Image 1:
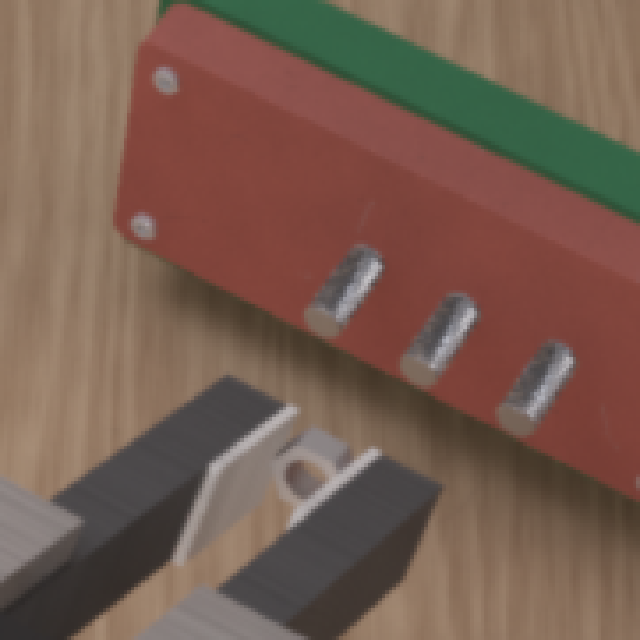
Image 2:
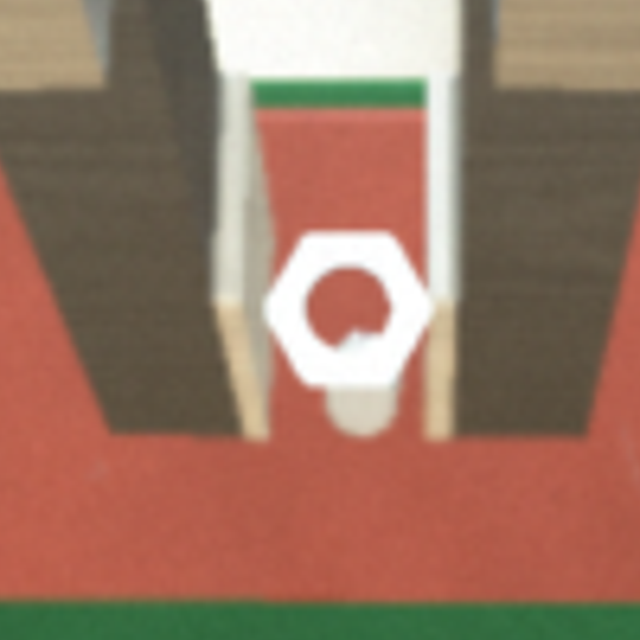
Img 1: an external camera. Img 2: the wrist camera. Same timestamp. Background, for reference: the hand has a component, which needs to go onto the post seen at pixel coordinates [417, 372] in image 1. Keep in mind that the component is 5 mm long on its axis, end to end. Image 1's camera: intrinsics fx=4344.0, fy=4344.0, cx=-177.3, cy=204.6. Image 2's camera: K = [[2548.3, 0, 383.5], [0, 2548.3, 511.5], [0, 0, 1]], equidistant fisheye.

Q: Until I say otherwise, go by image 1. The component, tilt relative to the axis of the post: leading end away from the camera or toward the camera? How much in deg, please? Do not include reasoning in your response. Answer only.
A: away, 14°
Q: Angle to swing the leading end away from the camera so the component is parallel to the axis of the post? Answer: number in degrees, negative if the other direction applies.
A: -14
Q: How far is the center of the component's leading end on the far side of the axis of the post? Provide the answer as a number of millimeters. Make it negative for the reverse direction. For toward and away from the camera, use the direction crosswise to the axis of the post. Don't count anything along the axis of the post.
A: -13
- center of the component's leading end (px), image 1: (323, 461)
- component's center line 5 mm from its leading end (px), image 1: (307, 480)
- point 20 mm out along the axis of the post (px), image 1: (349, 467)
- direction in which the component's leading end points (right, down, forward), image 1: [0.51, -0.46, 0.73]
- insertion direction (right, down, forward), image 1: [0.54, -0.63, 0.56]
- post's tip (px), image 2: (361, 402)
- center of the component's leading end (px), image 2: (349, 312)
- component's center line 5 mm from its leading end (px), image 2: (348, 308)
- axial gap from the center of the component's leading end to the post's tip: 31 mm
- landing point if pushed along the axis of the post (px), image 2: (360, 239)
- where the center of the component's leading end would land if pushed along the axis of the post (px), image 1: (431, 310)
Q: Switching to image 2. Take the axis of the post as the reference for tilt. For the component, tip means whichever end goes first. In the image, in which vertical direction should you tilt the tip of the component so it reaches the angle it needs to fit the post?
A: Up
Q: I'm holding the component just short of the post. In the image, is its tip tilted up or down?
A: Down
